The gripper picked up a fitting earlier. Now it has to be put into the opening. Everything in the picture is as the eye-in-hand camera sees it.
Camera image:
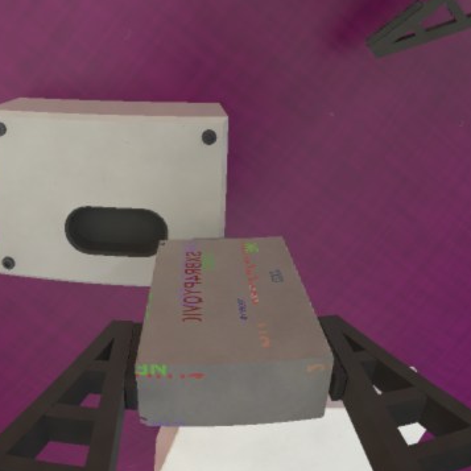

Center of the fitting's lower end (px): [220, 252]
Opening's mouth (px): [115, 232]
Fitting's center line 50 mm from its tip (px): [230, 353]
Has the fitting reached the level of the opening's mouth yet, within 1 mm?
Yes
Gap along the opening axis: 0.6 mm
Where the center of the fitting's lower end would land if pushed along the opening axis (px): [220, 252]
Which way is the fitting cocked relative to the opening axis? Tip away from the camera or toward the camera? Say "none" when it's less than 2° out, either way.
none
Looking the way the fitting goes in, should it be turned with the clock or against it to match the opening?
With it
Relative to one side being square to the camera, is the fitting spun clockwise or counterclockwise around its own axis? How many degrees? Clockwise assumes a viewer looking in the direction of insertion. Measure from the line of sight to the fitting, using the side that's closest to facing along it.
Clockwise, 5°
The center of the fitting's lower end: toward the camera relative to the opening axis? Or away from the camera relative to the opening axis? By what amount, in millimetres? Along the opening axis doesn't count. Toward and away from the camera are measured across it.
Away, 4.4 mm
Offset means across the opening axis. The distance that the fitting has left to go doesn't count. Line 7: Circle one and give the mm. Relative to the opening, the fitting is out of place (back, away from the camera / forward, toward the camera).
Back, away from the camera, 4.4 mm
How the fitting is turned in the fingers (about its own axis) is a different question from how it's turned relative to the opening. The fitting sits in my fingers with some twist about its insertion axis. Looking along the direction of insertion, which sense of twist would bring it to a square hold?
Clockwise
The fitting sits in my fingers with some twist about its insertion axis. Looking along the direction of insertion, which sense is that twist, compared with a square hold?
Counterclockwise
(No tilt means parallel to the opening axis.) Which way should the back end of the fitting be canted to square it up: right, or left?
It should be canted right.
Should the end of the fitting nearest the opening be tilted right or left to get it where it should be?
left
